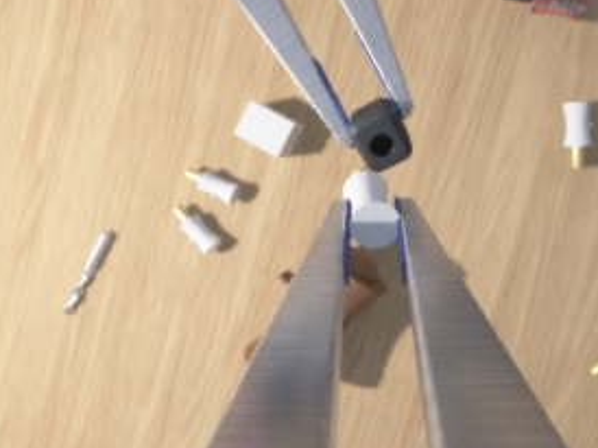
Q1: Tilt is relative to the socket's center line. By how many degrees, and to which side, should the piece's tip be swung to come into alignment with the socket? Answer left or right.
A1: 6 degrees, right
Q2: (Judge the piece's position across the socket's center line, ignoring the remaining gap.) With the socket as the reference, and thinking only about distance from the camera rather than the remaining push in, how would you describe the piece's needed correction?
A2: Closer to the camera
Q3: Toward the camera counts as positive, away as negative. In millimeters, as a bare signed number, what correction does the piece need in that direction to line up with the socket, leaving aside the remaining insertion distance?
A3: 9.8
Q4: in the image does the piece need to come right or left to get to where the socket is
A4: right
